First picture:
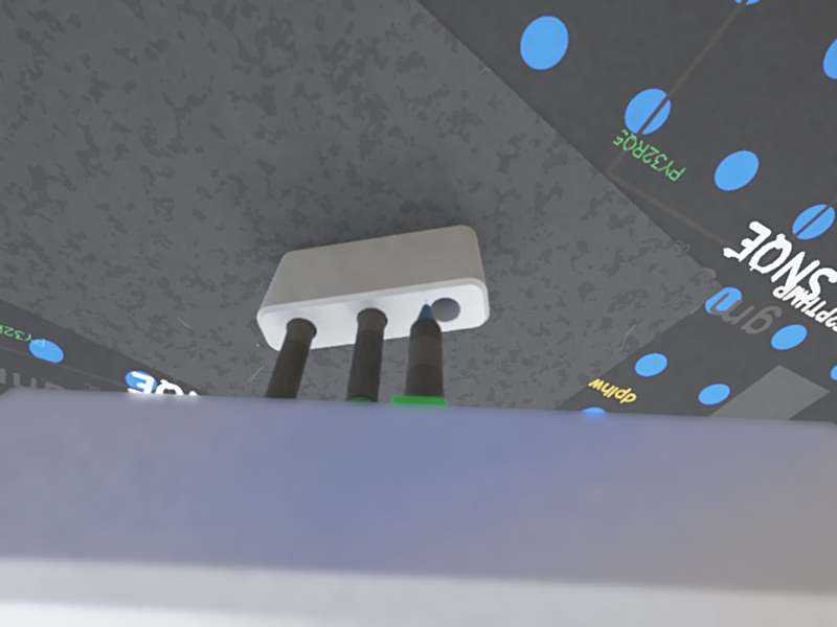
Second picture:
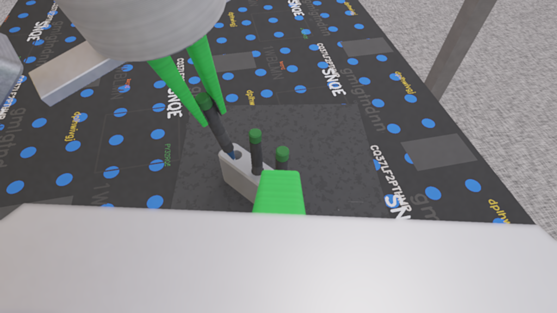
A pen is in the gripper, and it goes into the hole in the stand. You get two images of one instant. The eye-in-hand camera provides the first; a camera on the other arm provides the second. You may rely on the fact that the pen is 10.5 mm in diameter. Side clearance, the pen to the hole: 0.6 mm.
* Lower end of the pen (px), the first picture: (426, 300)
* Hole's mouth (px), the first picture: (445, 310)
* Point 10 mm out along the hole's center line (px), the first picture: (446, 326)
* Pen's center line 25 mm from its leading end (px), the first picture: (425, 332)
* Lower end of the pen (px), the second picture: (235, 161)
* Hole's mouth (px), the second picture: (235, 154)
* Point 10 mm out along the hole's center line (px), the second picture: (234, 148)
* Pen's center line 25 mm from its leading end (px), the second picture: (228, 148)
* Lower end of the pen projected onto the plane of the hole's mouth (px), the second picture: (235, 162)
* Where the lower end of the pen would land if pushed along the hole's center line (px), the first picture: (426, 297)
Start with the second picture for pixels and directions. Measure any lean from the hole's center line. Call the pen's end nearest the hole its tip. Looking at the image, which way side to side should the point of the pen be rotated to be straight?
Left
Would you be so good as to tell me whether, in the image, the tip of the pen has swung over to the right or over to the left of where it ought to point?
It has swung 9.5° over to the right.
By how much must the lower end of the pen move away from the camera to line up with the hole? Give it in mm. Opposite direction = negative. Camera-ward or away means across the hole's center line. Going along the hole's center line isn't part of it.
9
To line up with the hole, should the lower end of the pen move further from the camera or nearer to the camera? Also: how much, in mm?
9 mm further
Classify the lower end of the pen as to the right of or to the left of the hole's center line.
Left
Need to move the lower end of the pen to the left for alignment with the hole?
No
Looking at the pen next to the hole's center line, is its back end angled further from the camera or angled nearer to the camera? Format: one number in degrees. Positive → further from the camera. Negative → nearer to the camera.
-6.6
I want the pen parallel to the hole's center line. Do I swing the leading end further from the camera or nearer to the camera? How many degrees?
6.6° nearer
